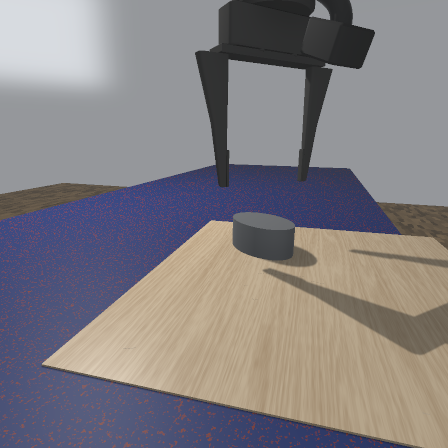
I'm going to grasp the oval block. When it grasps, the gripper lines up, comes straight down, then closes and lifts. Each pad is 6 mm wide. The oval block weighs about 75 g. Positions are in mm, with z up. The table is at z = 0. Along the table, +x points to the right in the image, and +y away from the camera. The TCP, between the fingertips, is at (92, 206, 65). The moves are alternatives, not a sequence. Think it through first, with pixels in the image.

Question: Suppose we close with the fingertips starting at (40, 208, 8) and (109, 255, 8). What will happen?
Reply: Open fingertips: (211, 238) and (272, 226)
Their height above the table: 8 mm
Way in: clear.
The fingers overlap it by 20 mm from their tips.
They meet a corner or a slope.
That's too steep for friction to hold.
Answer: It slips out as the fingers close.

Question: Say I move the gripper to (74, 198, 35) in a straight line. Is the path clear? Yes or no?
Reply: Path of the gripper's tip: (265, 183) to (245, 216)
Height above the table: 65 mm to 35 mm
Nothing is in the way.
Answer: Yes
